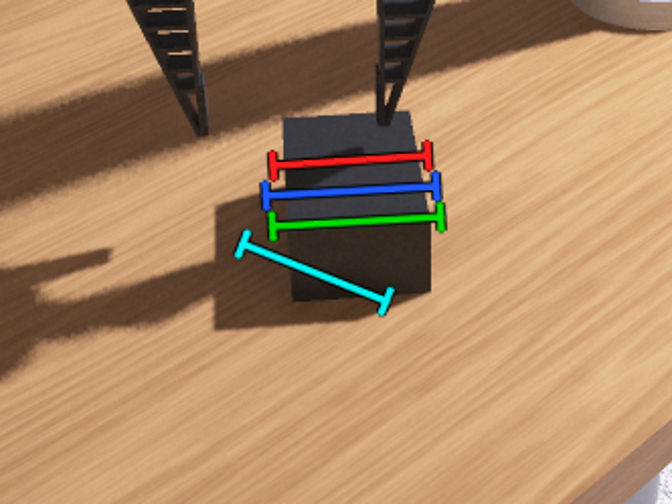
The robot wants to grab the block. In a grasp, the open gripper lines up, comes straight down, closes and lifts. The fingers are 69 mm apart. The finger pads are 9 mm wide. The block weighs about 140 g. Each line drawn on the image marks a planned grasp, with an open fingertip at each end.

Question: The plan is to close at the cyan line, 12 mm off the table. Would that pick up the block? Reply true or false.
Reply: false
